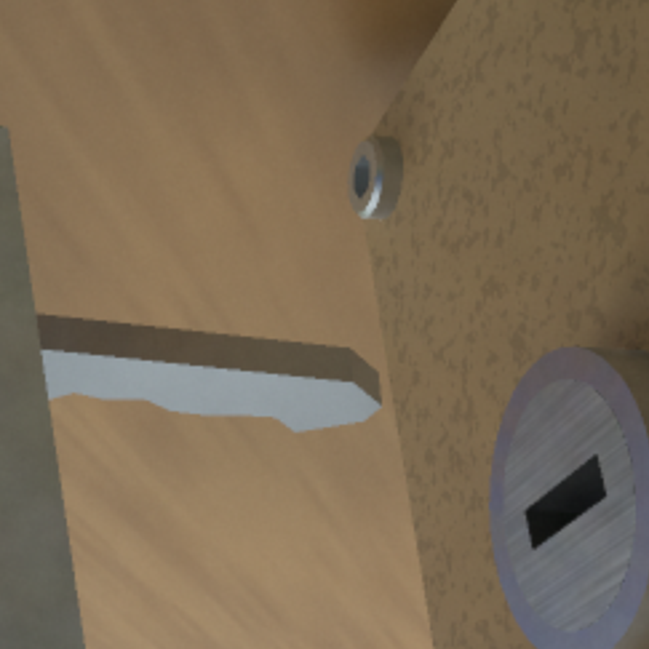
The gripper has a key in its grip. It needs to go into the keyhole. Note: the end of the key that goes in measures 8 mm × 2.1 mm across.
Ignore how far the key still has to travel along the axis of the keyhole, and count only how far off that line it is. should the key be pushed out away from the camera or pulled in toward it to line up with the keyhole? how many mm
pulled in toward the camera, 2.6 mm
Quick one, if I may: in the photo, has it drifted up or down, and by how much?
Up, 5.4 mm
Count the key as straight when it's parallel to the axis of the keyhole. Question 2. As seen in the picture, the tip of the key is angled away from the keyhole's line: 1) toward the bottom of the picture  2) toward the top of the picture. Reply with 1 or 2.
1
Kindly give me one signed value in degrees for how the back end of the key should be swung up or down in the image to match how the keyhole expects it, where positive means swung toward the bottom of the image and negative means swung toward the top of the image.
+3°
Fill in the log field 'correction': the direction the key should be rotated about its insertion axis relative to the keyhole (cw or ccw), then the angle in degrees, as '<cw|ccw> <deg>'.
ccw 4
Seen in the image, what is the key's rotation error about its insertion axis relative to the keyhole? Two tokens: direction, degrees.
clockwise 4
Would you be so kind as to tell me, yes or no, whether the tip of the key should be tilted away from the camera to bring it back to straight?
No
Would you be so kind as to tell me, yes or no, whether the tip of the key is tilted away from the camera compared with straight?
Yes
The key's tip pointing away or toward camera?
away
